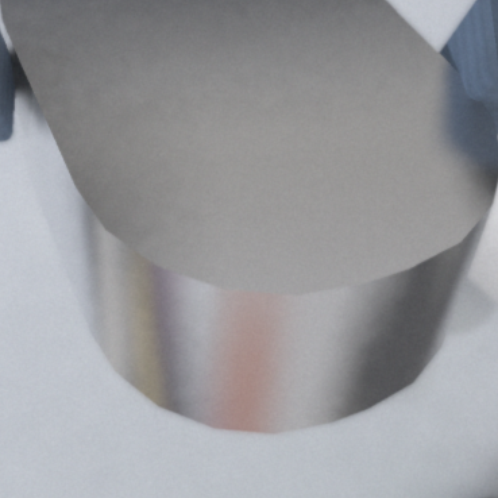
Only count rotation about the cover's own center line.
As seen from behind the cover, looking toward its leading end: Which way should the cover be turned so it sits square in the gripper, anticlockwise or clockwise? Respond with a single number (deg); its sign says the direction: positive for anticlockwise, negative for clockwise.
-21
